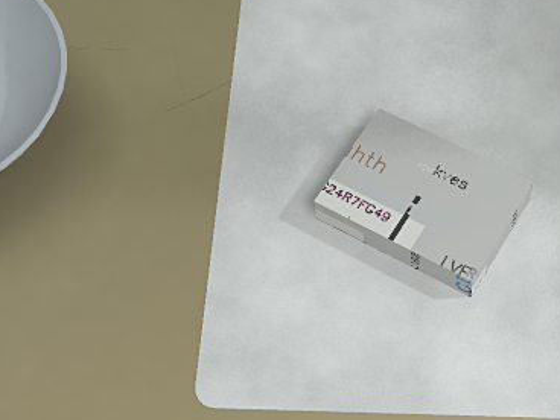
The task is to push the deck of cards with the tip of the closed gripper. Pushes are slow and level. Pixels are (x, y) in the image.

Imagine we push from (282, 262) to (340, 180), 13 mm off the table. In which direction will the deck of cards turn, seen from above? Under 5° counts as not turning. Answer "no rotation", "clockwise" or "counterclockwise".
clockwise
